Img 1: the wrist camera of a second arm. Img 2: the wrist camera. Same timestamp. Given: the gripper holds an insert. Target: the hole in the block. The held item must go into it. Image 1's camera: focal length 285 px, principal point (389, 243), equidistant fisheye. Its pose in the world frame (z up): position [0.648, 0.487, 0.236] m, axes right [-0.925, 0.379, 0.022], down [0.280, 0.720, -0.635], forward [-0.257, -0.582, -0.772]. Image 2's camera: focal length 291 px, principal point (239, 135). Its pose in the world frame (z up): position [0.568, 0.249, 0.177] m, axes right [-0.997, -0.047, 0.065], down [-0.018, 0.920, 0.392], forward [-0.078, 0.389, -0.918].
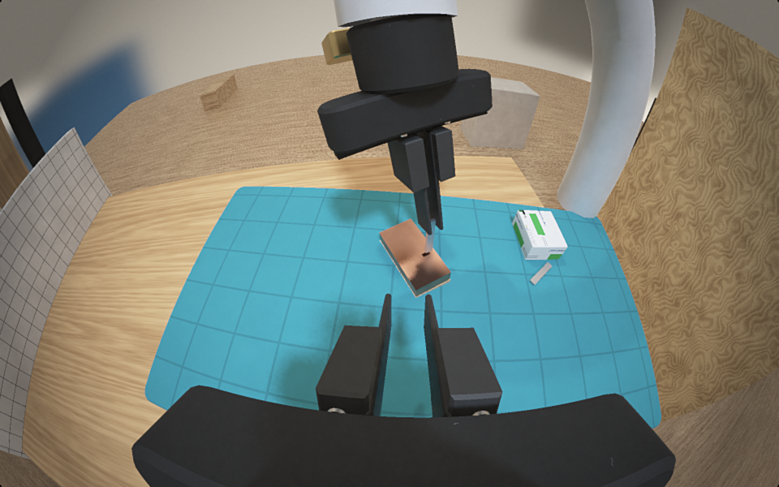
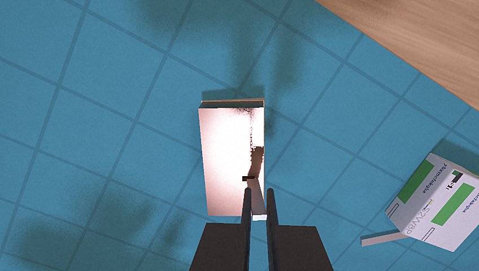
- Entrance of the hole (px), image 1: (426, 253)
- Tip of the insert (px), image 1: (428, 250)
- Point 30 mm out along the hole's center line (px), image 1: (426, 235)
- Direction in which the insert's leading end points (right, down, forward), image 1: [0.03, 0.69, 0.73]
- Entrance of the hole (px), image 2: (248, 178)
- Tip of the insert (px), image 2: (252, 181)
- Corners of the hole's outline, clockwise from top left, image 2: (242, 176), (254, 176), (254, 181), (242, 181)
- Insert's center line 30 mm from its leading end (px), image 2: (257, 207)
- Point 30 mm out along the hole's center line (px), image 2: (246, 207)
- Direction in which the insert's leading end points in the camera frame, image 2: [-0.05, -0.31, 0.95]
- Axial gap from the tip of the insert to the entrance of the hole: 3 mm
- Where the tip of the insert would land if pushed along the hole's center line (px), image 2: (252, 178)
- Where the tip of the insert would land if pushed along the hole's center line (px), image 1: (428, 252)
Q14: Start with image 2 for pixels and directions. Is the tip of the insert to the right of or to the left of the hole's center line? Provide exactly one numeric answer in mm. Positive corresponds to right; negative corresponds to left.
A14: 3
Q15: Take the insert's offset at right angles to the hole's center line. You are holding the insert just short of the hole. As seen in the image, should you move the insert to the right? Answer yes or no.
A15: No
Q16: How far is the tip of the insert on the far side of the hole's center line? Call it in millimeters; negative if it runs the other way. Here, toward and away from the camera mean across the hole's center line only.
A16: 0
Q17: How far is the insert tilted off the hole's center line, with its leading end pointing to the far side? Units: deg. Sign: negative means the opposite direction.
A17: 5
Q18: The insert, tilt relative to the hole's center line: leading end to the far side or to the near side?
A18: Far side
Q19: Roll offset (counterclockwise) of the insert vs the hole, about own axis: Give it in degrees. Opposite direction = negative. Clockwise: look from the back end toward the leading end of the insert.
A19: -1
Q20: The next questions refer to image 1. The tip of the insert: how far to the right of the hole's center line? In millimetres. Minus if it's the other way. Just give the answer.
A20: 2
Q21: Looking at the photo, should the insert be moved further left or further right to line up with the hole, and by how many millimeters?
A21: Further left, 2 mm
